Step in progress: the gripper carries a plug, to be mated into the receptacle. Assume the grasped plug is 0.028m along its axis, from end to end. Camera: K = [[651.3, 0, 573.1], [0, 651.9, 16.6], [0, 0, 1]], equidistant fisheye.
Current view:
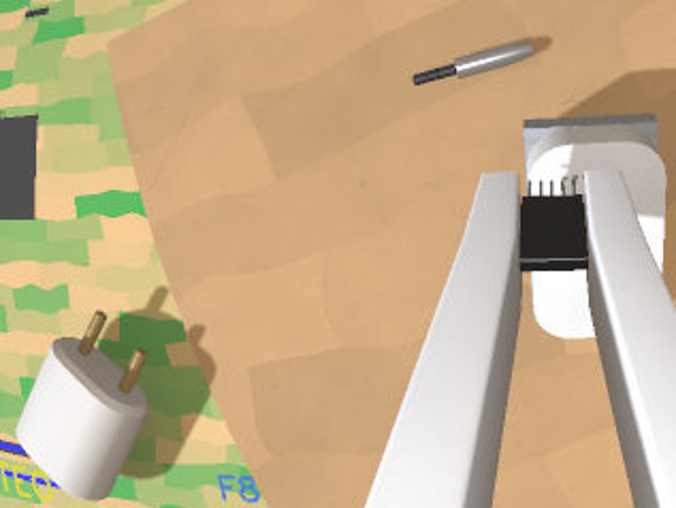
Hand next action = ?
Swing the plug's back end 5° right and 11° toward the camera, pivoting on its tip. Shift the plug 8.1 mm right and 4.5 mm away from the camera. Then guide it straight in.
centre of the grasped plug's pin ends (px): [551, 181]
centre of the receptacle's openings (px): [585, 177]
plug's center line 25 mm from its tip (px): [553, 255]
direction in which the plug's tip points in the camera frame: [-0.04, -0.39, 0.92]
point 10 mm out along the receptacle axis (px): [590, 195]
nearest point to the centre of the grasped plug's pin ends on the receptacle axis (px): [589, 191]
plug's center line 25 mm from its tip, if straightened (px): [559, 235]
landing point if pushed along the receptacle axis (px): [549, 167]
